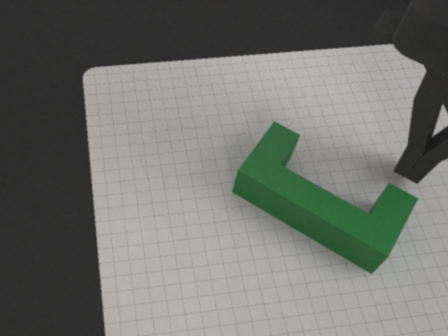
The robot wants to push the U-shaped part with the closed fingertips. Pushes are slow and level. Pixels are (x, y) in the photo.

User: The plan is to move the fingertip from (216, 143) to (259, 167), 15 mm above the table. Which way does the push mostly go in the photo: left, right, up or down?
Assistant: right

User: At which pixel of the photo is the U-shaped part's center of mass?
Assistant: (317, 201)

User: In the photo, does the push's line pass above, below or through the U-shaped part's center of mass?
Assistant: Through it

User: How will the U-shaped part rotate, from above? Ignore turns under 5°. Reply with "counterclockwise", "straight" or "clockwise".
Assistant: straight
